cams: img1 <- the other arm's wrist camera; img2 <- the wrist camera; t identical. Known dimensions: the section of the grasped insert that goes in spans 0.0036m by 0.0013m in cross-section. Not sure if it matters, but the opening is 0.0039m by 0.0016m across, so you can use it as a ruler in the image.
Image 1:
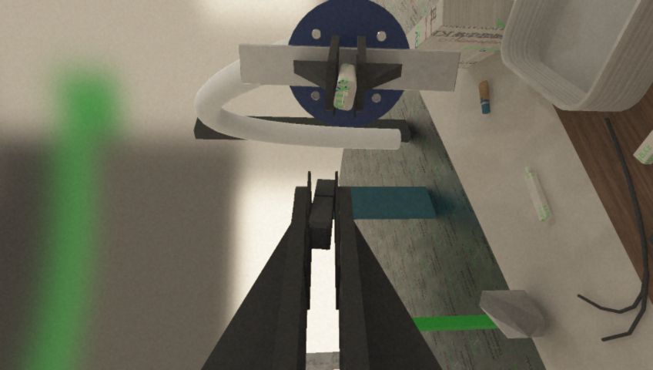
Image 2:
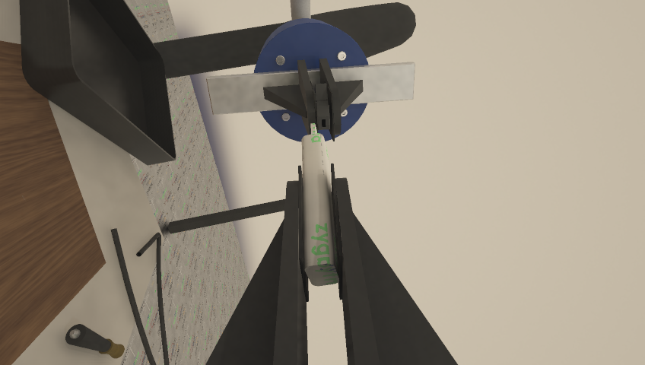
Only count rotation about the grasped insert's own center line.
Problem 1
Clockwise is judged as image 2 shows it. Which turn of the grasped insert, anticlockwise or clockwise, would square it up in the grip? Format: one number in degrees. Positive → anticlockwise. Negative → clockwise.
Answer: -9

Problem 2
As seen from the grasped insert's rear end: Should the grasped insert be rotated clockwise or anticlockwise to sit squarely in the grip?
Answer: clockwise
